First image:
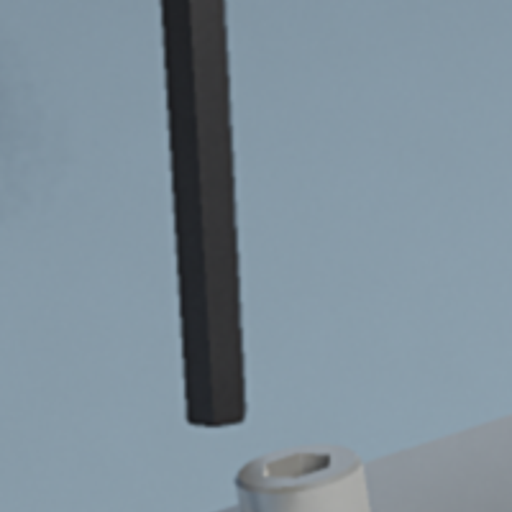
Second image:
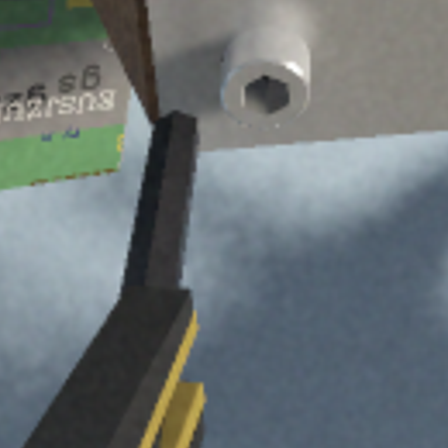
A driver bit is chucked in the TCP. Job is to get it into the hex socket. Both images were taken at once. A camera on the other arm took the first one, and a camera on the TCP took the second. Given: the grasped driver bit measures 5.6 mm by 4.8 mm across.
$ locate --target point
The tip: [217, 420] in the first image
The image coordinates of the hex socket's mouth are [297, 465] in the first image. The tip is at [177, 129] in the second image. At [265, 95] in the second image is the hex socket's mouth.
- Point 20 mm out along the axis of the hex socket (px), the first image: [255, 218]
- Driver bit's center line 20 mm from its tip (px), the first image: [203, 179]
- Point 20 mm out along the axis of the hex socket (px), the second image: [262, 220]
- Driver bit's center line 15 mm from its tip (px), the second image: [164, 209]
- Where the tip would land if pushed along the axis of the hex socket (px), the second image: [178, 116]
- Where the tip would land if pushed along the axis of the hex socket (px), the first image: [221, 445]
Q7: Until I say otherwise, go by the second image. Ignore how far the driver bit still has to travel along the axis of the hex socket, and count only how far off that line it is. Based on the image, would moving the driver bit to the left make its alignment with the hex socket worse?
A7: Yes
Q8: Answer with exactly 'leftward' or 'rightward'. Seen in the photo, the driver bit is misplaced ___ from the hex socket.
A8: leftward
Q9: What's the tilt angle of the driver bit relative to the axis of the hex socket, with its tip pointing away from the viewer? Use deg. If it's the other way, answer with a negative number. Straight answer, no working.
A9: 8
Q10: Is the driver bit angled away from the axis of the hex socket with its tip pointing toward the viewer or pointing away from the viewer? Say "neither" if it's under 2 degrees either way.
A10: Away
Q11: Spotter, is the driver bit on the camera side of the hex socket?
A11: No
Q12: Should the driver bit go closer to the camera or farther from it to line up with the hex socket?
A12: Closer
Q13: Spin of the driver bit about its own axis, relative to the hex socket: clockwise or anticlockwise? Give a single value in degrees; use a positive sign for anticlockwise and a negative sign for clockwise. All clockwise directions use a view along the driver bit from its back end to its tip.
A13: 1
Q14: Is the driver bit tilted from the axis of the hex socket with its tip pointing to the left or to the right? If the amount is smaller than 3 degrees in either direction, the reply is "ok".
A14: ok
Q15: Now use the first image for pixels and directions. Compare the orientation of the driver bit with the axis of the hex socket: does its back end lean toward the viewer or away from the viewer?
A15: Away
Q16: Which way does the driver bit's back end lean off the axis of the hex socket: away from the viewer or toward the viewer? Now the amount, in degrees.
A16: 3 degrees away
